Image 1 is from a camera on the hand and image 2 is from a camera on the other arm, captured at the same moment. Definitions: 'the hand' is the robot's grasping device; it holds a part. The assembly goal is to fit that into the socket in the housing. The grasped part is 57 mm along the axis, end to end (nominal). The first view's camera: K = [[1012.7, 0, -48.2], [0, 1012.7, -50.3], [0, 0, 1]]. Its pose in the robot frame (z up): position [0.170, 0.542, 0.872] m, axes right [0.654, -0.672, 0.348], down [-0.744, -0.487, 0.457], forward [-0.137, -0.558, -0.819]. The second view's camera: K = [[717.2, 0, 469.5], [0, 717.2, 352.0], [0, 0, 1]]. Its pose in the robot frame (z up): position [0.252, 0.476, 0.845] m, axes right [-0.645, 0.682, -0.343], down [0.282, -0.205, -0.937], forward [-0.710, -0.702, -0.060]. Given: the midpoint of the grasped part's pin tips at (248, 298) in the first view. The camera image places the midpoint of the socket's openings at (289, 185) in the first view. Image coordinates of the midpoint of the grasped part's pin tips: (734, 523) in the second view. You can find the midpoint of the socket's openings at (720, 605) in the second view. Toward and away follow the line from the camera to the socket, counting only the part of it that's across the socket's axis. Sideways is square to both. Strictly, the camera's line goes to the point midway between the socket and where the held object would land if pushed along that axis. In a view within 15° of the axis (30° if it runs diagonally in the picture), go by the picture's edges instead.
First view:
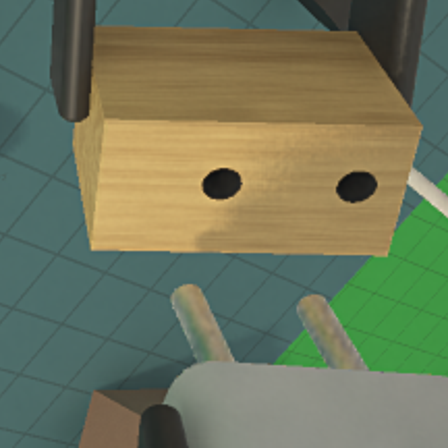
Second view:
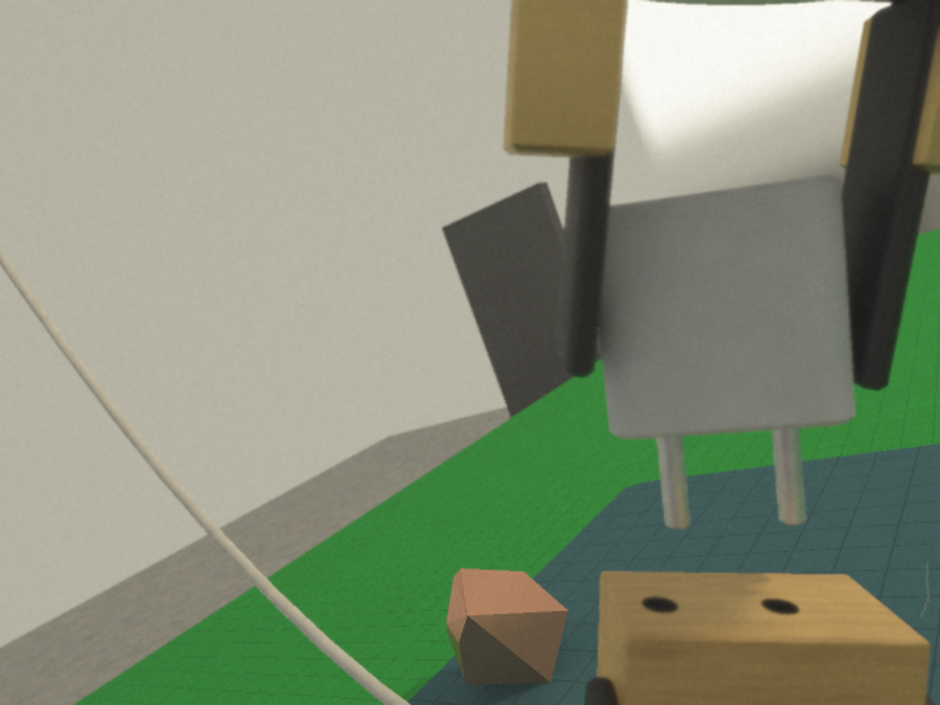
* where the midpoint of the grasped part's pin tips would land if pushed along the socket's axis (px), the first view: (232, 253)
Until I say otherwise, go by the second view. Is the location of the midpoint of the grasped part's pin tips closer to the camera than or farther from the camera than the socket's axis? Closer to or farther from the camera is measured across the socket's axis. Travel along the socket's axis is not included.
farther
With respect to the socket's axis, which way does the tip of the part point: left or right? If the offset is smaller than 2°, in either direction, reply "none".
right
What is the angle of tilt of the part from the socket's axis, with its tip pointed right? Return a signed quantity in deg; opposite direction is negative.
7
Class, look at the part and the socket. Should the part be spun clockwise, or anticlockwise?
anticlockwise
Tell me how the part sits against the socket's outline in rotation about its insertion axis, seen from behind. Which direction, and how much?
Clockwise, 12 degrees
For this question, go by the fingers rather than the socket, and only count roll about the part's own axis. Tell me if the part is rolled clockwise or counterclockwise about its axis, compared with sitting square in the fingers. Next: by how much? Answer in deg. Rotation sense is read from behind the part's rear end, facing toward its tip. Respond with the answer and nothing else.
12° clockwise
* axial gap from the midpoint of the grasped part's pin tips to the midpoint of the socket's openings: 8.9 mm
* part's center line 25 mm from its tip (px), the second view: (722, 383)
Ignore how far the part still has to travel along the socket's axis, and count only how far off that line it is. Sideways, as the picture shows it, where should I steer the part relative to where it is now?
Further left
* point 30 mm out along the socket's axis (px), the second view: (729, 419)
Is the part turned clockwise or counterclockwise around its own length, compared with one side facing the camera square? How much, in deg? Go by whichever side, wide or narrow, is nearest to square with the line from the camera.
6° counterclockwise
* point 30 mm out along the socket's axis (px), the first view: (367, 355)
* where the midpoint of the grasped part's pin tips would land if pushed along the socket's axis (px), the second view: (731, 572)
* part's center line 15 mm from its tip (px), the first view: (295, 387)
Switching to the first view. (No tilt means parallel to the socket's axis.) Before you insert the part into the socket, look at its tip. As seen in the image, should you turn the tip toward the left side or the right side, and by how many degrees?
The right side, 7 degrees
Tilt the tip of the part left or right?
Right
